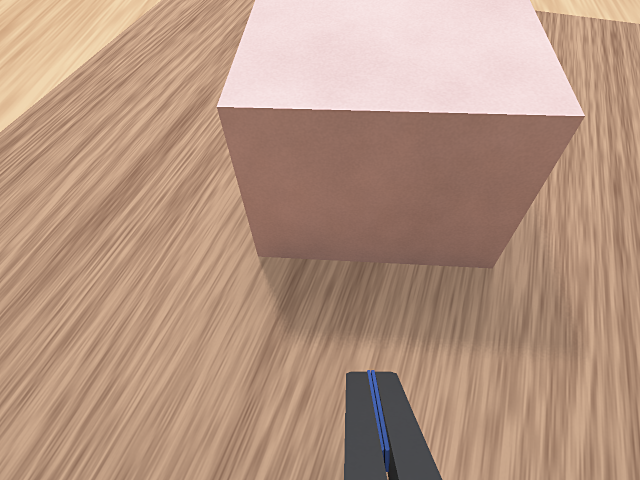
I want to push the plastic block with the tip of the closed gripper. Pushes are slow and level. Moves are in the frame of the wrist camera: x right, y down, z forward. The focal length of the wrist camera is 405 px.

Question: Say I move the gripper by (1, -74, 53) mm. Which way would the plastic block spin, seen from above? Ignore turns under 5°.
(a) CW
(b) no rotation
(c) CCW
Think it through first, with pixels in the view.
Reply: The push goes from (370, 379) to (355, 143).
In the view, it goes mostly up.
The center of mass is at (380, 140). Projected to the push's height, it's at (377, 164).
The push's line passes left of the center of mass.
Pushing up, left of the center of mass, turns it clockwise.
Answer: a

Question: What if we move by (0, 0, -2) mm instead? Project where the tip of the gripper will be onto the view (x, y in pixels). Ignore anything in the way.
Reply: (371, 381)
